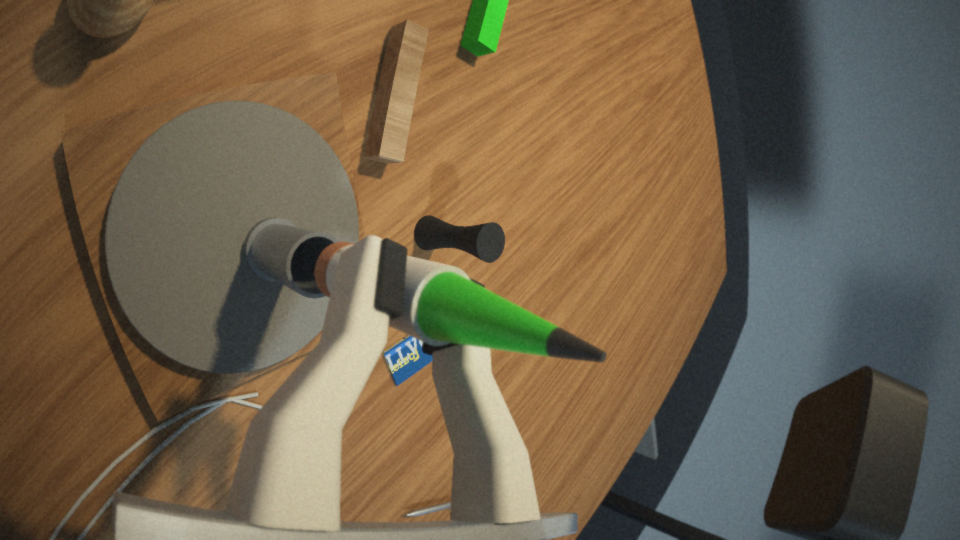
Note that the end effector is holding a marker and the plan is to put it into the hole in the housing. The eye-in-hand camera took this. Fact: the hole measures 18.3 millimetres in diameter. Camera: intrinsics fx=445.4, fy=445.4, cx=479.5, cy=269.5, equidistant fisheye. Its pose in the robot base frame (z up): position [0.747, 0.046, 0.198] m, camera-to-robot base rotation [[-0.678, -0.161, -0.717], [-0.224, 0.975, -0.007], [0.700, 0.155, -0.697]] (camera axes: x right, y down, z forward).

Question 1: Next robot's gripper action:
Move the marker 0.001 m down in the image and 0.002 m toward the camera. Then slide it straight in.
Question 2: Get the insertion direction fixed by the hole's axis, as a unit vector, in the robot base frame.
[0.00, 0.00, -1.00]
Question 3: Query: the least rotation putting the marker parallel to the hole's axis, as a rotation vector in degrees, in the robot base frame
[0, 0, 0]
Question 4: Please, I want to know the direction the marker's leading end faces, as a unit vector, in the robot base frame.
[0.00, 0.00, -1.00]
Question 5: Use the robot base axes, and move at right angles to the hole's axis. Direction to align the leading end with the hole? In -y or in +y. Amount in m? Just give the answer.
0.001 m +y
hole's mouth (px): (317, 265)
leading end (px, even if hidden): (339, 270)
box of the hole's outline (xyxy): [290, 236, 342, 294]
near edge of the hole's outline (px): (292, 256)
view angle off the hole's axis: 25.5°
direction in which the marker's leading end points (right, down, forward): [-0.70, -0.16, 0.70]
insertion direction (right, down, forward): [-0.70, -0.16, 0.70]
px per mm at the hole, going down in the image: 3.2
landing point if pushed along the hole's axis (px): (324, 264)
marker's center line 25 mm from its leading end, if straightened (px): (384, 285)
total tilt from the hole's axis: 0.0°
